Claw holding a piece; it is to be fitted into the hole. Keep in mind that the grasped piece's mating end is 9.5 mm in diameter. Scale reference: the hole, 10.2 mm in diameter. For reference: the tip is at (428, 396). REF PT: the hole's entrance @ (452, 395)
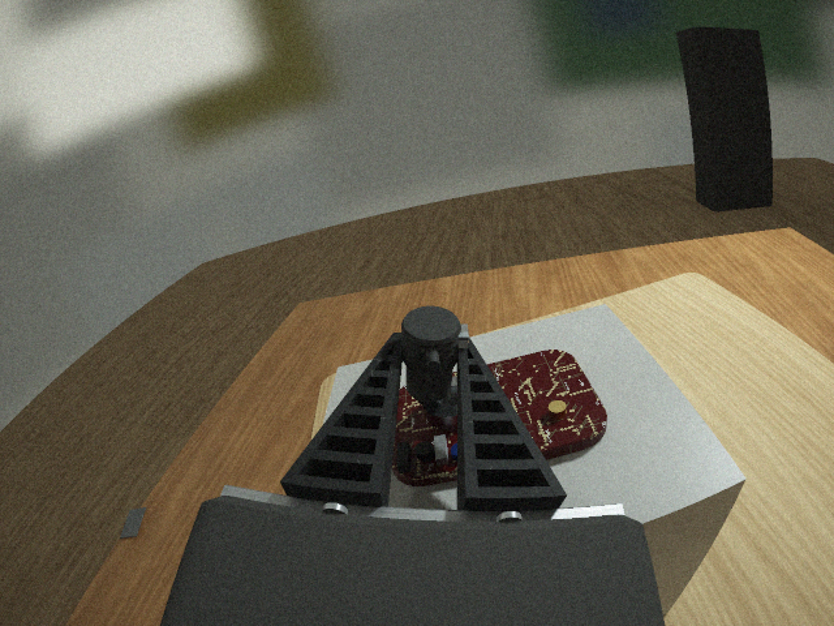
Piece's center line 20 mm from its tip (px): (430, 353)
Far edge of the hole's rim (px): (449, 387)
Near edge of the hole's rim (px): (455, 404)
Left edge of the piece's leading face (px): (415, 397)
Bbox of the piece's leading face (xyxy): [415, 386, 440, 405]
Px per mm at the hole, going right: 2.9
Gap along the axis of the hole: 1 mm
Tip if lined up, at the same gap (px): (451, 392)
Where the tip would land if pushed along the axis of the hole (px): (429, 399)
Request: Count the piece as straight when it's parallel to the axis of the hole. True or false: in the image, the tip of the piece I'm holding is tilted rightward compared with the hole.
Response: False
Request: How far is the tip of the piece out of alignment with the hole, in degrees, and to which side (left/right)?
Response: 13.7 degrees, left
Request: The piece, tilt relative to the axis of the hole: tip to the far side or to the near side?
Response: Far side
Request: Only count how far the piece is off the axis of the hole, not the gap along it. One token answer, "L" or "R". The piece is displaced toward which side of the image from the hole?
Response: L
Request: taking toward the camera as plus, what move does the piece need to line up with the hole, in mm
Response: +2 mm
